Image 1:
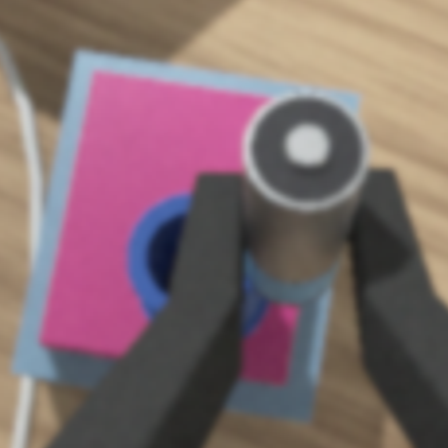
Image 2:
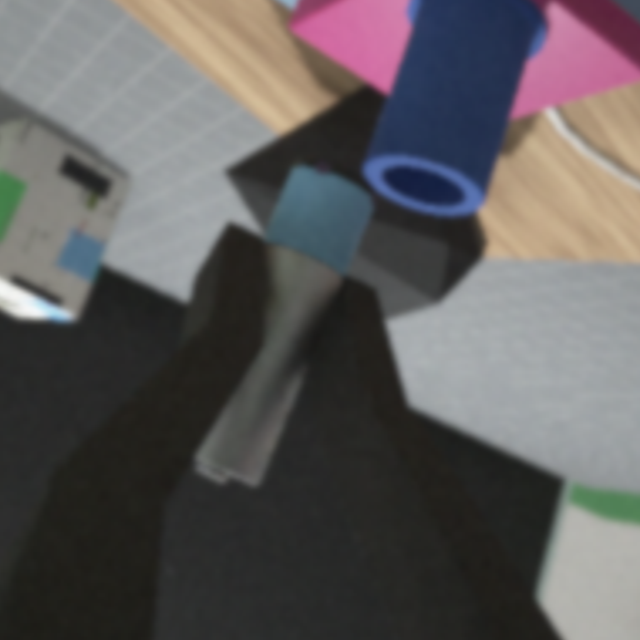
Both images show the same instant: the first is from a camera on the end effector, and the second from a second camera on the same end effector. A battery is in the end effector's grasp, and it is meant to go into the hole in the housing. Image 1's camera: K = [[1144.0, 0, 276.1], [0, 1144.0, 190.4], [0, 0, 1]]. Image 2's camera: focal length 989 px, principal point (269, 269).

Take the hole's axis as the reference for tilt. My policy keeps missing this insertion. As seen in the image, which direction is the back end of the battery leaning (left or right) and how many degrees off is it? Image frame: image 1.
Right, 1.6 degrees
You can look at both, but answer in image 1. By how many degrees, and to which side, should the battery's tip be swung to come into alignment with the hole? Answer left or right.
1.6 degrees, right
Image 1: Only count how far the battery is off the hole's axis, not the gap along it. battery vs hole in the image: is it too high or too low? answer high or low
low
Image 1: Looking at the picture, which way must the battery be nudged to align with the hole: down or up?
Up
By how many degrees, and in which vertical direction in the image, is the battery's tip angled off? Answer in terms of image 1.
6.1° down
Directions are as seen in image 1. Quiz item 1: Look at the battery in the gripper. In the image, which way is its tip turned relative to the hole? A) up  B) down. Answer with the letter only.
B
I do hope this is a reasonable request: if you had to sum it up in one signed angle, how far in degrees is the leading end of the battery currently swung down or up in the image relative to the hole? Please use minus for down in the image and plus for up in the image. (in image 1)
-6.1°
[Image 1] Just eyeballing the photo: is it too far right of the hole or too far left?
It's too far right.
